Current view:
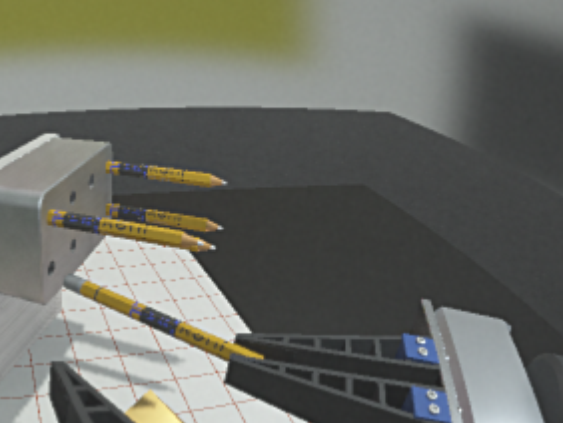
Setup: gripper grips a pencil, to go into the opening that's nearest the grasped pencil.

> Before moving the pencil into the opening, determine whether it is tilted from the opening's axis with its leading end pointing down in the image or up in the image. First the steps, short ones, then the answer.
Leading end at x=67, y=280
50 mm back along its center line: x=148, y=316
If it were straight, that would be at x=161, y=301
The difference has a component of 17.1 px down in the image
At about 2.15 px/mm, that's 17.1 / 2.15 = 8.0 mm
Its rear end leans asin(8.0 / 50) = 9° that way, so its leading end points up in the image
Answer: Up
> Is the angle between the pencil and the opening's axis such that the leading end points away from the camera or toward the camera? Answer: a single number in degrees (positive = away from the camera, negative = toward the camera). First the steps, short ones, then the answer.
If it were straight, the pencil would be seen about 69° from end-on
It's seen about 56° from end-on
Its rear end leans 69 - 56 = 13° toward the camera, so its leading end points away from the camera
Answer: 13
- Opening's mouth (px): x=51, y=268
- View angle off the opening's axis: 67°
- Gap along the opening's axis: 13.0 mm
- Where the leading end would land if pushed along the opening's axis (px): x=44, y=275
